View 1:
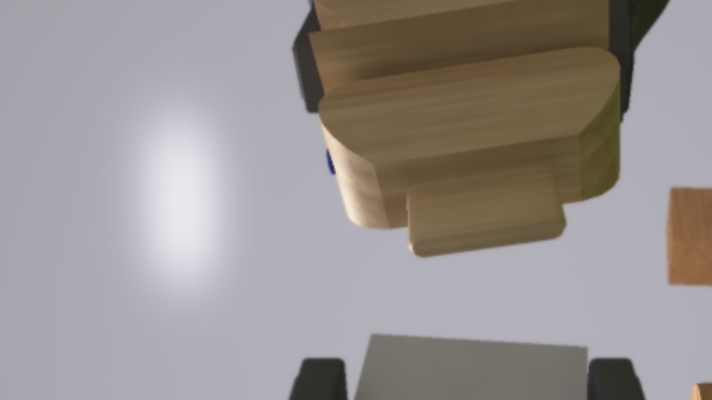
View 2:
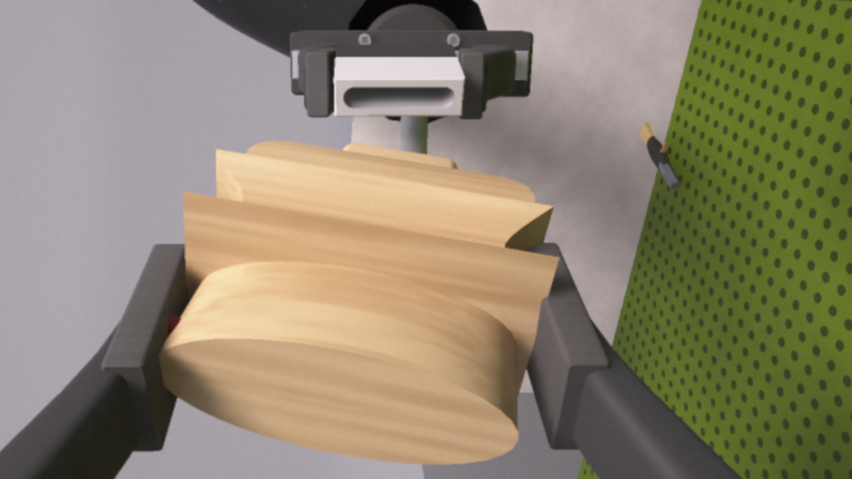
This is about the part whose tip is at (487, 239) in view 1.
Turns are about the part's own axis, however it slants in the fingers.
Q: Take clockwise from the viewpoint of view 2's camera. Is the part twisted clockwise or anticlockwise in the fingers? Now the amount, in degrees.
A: Clockwise, 5.6 degrees

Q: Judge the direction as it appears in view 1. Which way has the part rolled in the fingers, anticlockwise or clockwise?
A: Anticlockwise
